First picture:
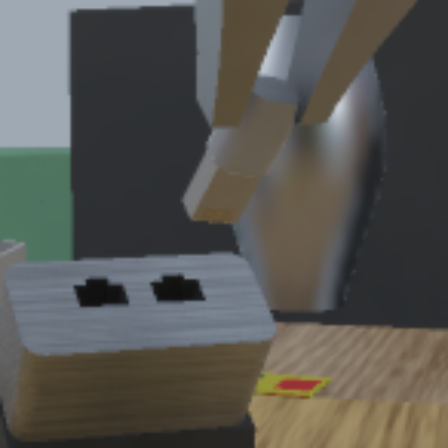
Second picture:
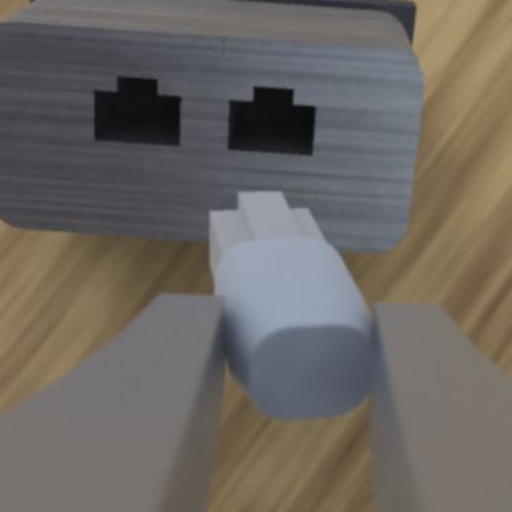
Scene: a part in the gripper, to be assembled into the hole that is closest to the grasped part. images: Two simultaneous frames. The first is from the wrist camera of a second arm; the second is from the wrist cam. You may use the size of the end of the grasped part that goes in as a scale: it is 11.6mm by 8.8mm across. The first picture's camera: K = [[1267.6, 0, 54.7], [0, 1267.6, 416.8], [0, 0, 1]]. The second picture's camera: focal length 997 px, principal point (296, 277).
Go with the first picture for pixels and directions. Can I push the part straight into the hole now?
No. Swing the part's rear end 10° left and 6° to the near side, pivoting on its tip. Move the part 2 mm left and 4 mm to the far side. Then push it straight in.
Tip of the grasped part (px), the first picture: (209, 213)
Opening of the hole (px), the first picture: (177, 290)
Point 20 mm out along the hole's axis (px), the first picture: (195, 228)
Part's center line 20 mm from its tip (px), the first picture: (246, 140)
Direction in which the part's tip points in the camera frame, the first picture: [-0.31, 0.66, 0.69]
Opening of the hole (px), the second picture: (271, 128)
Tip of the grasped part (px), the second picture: (258, 234)
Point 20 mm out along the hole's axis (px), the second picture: (264, 172)
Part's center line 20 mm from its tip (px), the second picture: (286, 308)
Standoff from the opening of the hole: 29 mm
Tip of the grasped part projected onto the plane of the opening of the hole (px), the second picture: (269, 161)
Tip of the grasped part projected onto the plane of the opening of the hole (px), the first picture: (183, 305)
